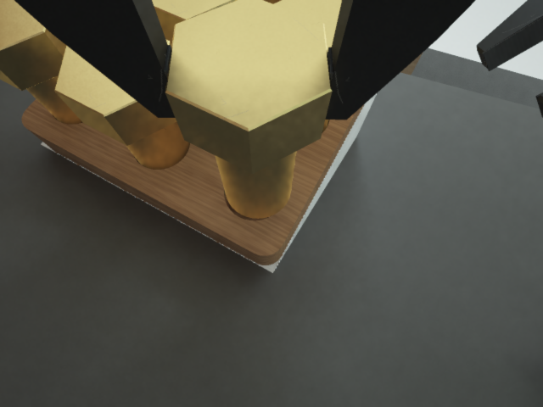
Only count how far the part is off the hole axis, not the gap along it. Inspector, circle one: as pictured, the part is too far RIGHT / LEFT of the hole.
Right
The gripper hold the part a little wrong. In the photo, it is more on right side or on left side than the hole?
Right side
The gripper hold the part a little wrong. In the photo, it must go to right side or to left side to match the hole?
Left side
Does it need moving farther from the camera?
Yes.
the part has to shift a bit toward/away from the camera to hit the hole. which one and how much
away, 5.0 mm
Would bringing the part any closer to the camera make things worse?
Yes
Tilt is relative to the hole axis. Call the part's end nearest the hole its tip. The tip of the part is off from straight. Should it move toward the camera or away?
away
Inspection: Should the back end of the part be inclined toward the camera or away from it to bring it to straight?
The back end should be inclined 3° toward the camera.
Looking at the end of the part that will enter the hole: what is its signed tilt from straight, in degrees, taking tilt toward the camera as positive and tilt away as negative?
3°
